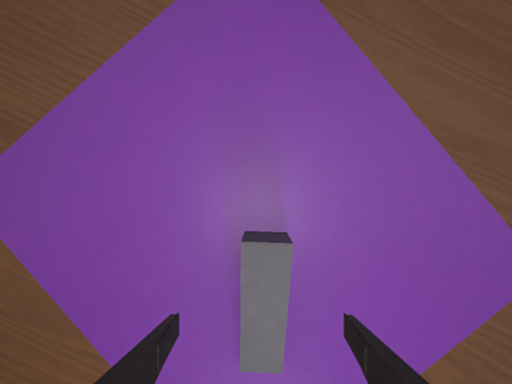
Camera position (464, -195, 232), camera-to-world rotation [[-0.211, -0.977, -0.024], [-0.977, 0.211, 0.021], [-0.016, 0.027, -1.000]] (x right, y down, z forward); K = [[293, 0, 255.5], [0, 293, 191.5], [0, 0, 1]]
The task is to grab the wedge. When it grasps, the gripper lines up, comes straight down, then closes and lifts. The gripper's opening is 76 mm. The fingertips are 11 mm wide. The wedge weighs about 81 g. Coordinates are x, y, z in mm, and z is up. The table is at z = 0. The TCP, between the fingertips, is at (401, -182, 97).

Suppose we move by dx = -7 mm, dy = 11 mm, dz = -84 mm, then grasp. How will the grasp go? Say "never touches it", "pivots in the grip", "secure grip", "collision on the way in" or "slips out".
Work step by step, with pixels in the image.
Open fingertips: (197, 282) and (298, 282)
Their height above the table: 13 mm
Way in: clear.
The fingers overlap it by 20 mm from their tips.
Width at the pads: 33 mm
Once gripped, the pads press on it head-on.
Weight: about 81 g
Center of mass: (264, 287), 4 mm horizontally from the middle of where it's gripped
The pads can hold that.
Answer: secure grip
